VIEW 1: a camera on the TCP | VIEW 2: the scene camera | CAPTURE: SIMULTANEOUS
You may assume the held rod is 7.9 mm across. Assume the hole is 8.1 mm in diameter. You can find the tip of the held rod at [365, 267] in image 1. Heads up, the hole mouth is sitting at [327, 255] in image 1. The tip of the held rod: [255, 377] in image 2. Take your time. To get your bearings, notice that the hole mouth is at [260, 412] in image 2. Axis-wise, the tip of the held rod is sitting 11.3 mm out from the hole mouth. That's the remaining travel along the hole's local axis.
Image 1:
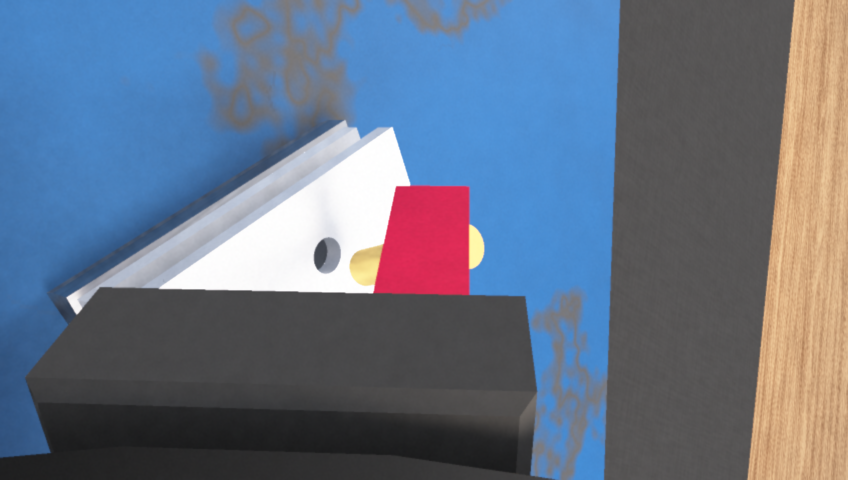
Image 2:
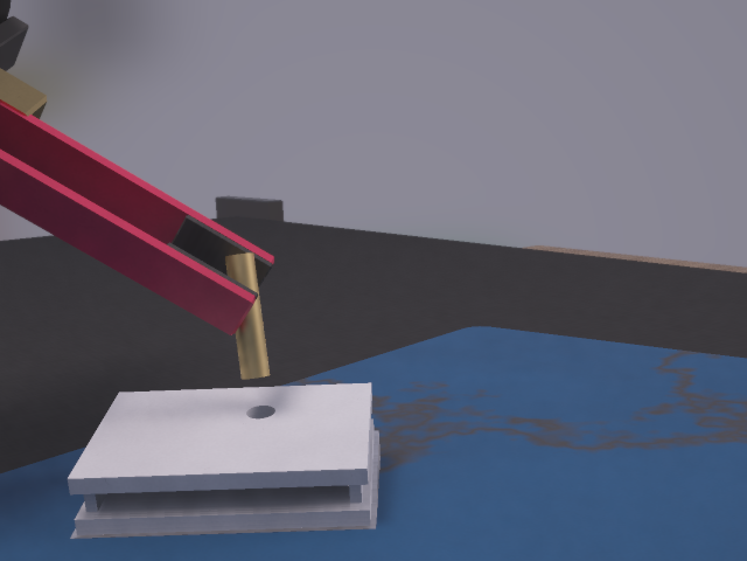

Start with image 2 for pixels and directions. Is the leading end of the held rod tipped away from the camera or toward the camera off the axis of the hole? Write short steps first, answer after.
If it were straight, the held rod would be seen about 66° from end-on
It's seen about 86° from end-on
Its back end leans 86 - 66 = 20° away from the camera, so its leading end points toward the camera
Answer: Toward
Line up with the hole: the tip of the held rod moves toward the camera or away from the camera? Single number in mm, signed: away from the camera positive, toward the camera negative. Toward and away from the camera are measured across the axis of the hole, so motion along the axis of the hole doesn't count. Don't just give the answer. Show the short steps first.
Image 2: leading end at [255, 377], hole at [260, 412]
Image 1: leading end at [365, 267], hole at [327, 255]
Let g be the gap along the axis, d the offset away from image 2's camera, and s the offset to the right in image 2
s ≈ -0.5 mm
In image 2 it looks 9.6 mm out along the axis: 0.9 g + 0.44 d = 9.6
In image 1 it looks 8.1 mm out along the axis: 0.69 g - 0.55 d + 0.48 s = 8.1
Solving: g = 11.2 mm, d = -1.1 mm
Answer: 1.1
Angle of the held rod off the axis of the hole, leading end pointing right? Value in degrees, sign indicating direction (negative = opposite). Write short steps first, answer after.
Leading end at [255, 377]
30 mm back along its center line: [241, 268]
If it were straight, that would be at [245, 273]
The difference has a component of 4.1 px left
At about 3.75 px/mm, that's 4.1 / 3.75 = 1.1 mm
Its back end leans asin(1.1 / 30) = 2° that way, so its leading end points right
Answer: 2
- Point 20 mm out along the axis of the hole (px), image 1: [395, 267]
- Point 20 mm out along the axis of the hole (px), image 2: [254, 345]
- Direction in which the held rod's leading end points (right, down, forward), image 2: [0.13, 0.99, -0.01]
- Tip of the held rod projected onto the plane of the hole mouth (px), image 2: [259, 414]
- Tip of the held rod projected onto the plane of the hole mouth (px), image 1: [328, 261]
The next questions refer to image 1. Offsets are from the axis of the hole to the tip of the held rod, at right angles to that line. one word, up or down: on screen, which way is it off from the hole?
down
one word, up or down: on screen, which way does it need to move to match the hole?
up
